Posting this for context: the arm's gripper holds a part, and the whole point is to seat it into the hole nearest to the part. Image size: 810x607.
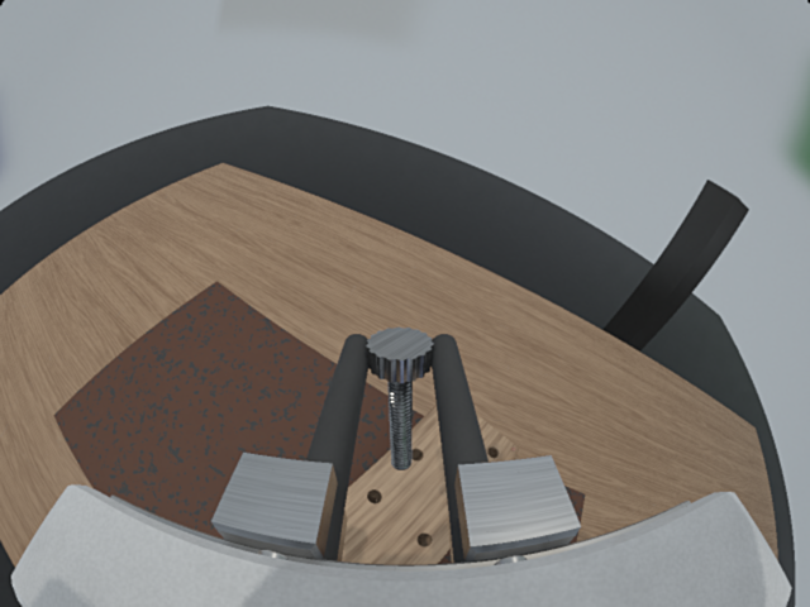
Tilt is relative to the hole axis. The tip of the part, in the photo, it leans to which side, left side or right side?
right
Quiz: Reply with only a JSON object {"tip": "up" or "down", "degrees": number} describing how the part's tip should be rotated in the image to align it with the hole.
{"tip": "up", "degrees": 21}
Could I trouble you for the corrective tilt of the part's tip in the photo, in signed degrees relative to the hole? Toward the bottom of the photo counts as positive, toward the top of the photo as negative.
-21°
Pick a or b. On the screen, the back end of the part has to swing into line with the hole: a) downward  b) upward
a
